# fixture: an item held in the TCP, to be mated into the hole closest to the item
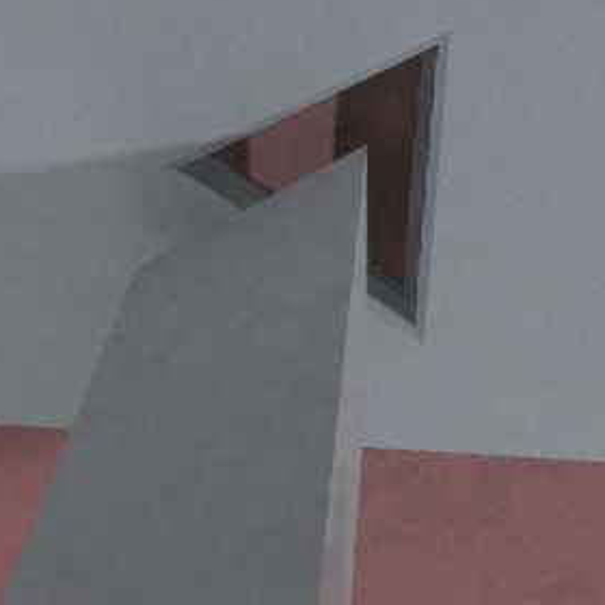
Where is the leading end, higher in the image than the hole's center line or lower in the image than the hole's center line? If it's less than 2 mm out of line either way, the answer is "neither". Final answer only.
Lower
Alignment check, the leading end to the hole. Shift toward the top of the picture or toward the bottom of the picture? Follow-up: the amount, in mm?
7.3 mm up
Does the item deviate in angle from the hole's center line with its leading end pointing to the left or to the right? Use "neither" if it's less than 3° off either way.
Right
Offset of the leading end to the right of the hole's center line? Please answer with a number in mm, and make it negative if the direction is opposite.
-5.8
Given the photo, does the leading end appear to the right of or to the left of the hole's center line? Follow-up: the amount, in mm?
5.8 mm left
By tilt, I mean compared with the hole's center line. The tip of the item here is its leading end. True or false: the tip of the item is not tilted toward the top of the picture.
False
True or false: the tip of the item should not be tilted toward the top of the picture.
True
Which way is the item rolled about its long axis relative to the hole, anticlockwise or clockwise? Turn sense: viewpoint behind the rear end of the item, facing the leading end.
Anticlockwise
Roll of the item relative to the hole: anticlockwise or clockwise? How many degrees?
5° anticlockwise
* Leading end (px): (289,271)
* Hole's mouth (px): (343,183)
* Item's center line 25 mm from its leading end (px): (267,381)
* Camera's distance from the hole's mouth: 19.6 cm
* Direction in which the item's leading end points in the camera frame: [0.05, -0.22, 0.97]
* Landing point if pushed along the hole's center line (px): (288,251)
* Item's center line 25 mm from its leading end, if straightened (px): (293,349)
